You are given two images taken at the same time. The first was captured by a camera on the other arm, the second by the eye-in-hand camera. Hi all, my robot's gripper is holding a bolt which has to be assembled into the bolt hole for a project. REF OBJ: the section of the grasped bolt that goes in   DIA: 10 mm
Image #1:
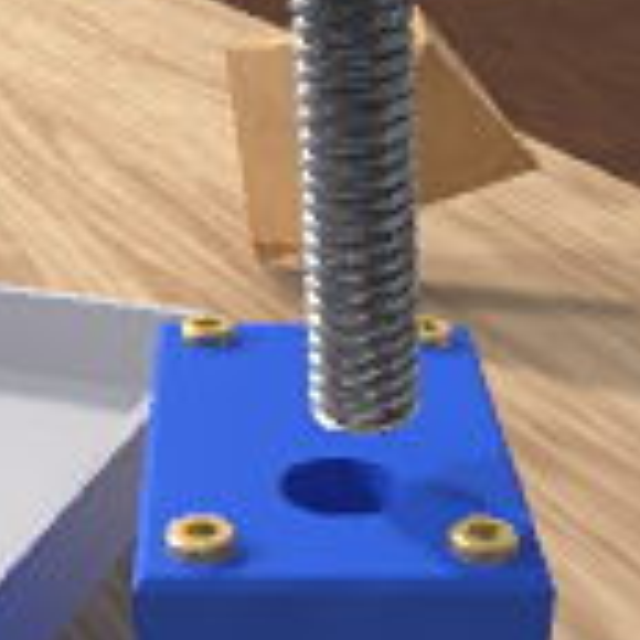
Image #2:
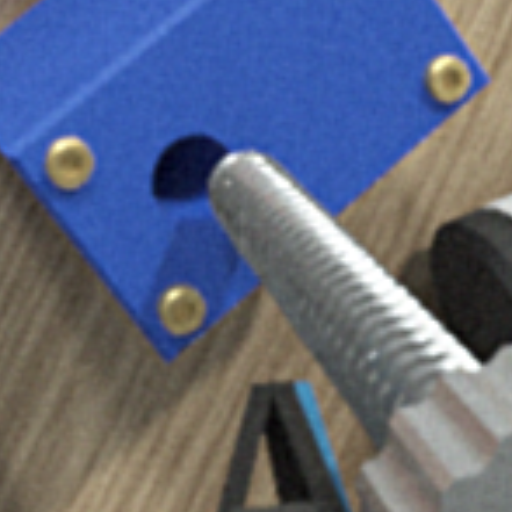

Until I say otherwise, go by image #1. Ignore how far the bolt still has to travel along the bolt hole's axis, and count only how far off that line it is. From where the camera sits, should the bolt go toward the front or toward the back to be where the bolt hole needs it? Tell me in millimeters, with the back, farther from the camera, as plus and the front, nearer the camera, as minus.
-3.8 mm
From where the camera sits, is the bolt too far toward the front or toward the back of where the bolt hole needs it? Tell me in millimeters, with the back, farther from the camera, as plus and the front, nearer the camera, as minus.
+3.8 mm
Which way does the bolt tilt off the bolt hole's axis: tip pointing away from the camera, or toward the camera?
Away
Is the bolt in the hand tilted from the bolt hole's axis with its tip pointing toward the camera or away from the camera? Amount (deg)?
Away, 7°
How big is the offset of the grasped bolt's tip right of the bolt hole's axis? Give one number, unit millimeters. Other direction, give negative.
2.0
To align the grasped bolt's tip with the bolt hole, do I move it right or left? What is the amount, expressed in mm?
Left, 2.0 mm
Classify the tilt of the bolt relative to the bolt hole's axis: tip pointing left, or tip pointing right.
Right
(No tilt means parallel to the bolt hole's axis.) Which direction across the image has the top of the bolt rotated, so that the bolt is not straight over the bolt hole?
Left
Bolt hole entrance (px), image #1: (340, 486)
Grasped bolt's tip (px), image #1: (365, 409)
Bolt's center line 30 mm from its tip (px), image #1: (355, 97)
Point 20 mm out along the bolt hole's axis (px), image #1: (349, 277)
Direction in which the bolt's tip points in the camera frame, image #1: [0.04, 0.78, 0.62]
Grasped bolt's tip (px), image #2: (247, 190)
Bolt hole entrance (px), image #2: (194, 179)
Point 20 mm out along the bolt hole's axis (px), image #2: (268, 244)
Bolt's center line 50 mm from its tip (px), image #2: (468, 453)
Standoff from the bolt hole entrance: 5.9 mm
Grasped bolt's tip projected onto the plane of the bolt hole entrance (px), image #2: (227, 174)
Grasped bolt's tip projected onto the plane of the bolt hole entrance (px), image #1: (362, 467)
